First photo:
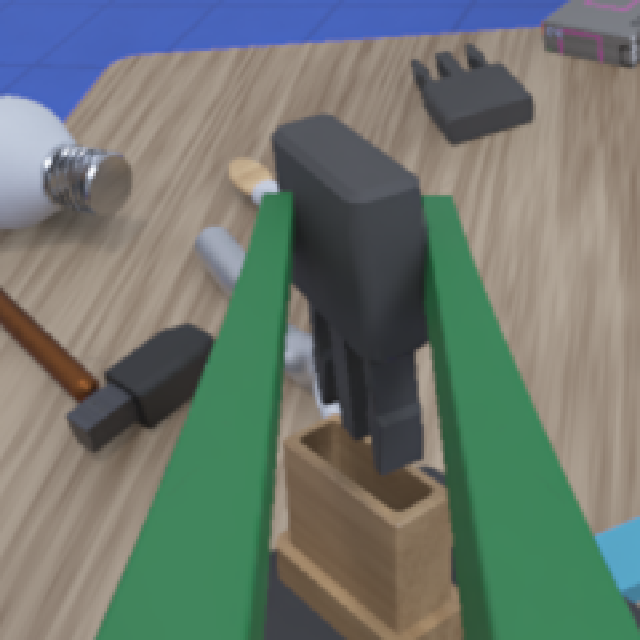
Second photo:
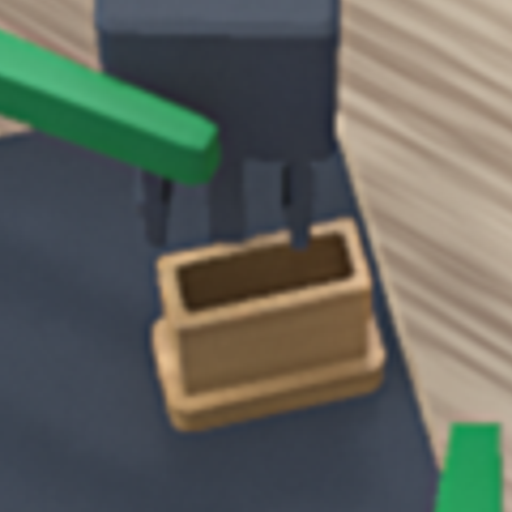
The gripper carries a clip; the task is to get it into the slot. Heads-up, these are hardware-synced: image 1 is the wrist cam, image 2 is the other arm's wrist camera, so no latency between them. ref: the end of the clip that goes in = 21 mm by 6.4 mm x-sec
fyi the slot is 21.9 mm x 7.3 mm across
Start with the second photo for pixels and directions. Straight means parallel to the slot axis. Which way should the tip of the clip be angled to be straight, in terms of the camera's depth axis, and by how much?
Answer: Away from the camera, 4°
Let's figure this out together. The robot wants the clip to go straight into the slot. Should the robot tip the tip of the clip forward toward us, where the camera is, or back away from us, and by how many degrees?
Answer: Back away from us, 4 degrees.
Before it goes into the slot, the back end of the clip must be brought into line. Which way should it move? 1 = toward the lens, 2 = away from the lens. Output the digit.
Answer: 1
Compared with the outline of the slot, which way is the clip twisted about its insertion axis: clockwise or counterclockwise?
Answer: It's twisted clockwise.
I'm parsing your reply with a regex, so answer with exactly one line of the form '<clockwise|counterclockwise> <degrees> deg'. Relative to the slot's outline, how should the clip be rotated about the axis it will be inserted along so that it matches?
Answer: counterclockwise 14 deg
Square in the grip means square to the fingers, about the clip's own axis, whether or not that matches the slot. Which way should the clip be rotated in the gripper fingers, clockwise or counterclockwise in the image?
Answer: Clockwise
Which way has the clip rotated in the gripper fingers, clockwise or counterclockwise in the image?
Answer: Counterclockwise
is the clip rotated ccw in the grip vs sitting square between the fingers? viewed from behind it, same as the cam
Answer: yes
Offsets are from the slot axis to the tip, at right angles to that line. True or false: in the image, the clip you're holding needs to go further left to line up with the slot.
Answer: False
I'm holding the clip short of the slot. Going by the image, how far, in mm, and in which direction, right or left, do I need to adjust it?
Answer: 4.0 mm, right
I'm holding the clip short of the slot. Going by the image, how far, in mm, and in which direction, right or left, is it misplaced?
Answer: 4.0 mm, left
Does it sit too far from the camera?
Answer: Yes.
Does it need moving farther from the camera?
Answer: No.
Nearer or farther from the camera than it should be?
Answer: farther
